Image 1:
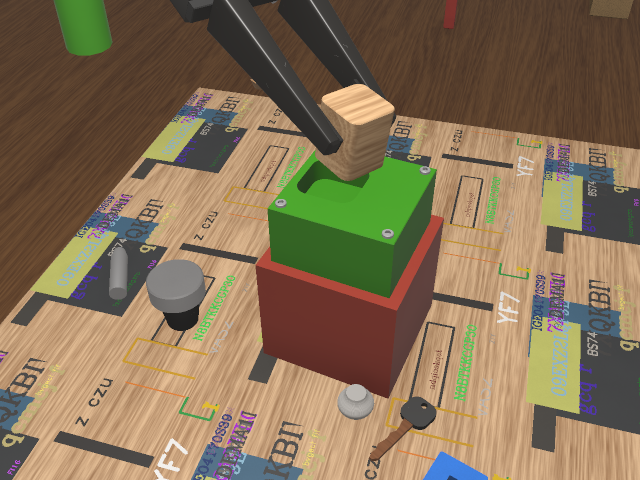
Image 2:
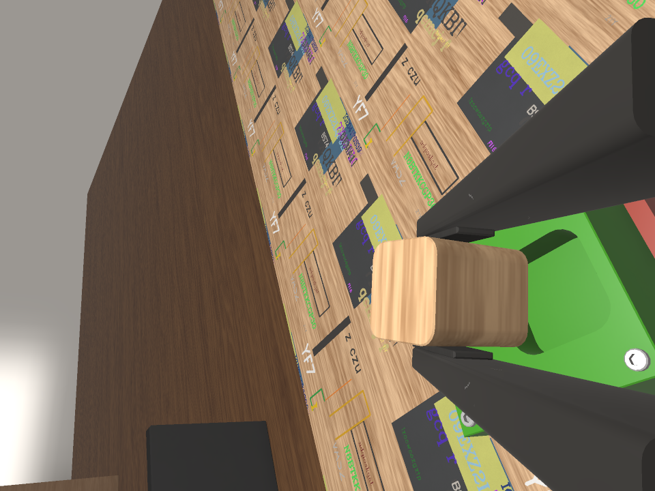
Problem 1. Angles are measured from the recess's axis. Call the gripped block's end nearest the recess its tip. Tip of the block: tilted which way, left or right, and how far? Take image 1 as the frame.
6° to the left
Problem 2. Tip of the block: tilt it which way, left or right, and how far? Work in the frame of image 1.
6° to the right
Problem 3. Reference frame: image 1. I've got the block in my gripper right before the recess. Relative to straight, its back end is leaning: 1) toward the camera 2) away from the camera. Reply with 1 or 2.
1
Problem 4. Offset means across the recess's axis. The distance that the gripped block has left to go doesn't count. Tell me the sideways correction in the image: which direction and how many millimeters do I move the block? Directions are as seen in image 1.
Left, 8.4 mm
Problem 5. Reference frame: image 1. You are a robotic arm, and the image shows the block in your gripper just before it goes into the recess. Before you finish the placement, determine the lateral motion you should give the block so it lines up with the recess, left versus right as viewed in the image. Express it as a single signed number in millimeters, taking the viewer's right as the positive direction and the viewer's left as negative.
-8.4 mm
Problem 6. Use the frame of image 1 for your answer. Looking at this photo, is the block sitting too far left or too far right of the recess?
It's sitting too far right.
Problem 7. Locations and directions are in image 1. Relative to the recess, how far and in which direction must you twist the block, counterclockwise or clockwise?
Twist it 26° counterclockwise.
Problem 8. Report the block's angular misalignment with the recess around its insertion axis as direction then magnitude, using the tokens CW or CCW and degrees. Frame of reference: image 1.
CW 26
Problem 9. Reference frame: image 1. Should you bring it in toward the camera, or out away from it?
Out away from it
